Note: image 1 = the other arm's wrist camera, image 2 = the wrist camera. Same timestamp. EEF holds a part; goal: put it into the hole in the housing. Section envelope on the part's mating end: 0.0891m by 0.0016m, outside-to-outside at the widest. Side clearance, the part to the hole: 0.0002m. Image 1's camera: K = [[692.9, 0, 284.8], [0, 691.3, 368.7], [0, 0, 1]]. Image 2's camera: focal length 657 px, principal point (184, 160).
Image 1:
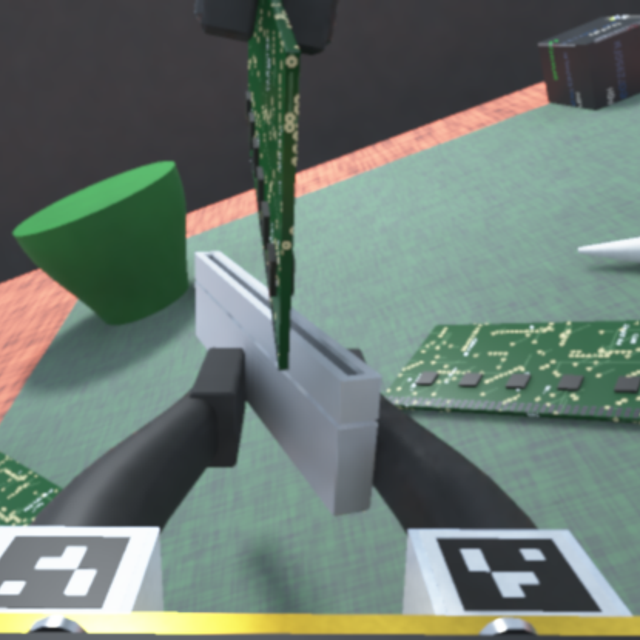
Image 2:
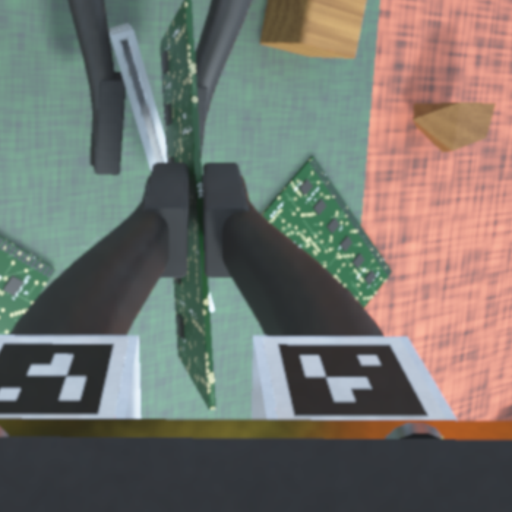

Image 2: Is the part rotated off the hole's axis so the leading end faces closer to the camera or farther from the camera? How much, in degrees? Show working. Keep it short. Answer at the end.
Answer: Leading end at (171, 198)
30 mm back along its center line: (188, 200)
If it were straight, that would be at (185, 239)
The difference has a component of 33.0 px closer to the camera
At about 3.85 px/mm, that's 33.0 / 3.85 = 8.6 mm
Its back end leans asin(8.6 / 30) = 17° that way, so its leading end points farther from the camera
=> Farther, 17°
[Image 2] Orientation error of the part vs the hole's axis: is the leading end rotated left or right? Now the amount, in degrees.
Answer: Left, 7°
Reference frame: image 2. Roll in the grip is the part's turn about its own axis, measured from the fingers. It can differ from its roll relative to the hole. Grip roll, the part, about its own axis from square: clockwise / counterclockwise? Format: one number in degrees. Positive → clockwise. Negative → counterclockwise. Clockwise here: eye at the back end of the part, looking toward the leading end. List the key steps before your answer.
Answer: Across its leading end, its midline runs from (162, 50) to (180, 347)
Square in the fingers, that would run from (171, 50) to (171, 348)
So it's rolled about 3° counterclockwise
=> -3
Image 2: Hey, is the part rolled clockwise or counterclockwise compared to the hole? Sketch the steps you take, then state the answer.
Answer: Across its leading end, its midline runs from (162, 50) to (180, 347)
Matched to the hole, that would run from (126, 56) to (216, 339)
So it's rolled about 14° clockwise
=> Clockwise
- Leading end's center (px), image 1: (264, 230)
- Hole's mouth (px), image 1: (262, 297)
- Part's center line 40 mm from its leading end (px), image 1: (265, 12)
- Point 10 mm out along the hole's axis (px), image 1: (263, 249)
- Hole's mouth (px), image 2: (166, 183)
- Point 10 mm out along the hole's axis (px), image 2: (169, 193)
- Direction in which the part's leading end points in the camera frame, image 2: [-0.16, 0.04, 0.99]
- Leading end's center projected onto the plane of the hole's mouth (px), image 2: (166, 183)
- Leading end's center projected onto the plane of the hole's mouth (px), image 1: (262, 297)
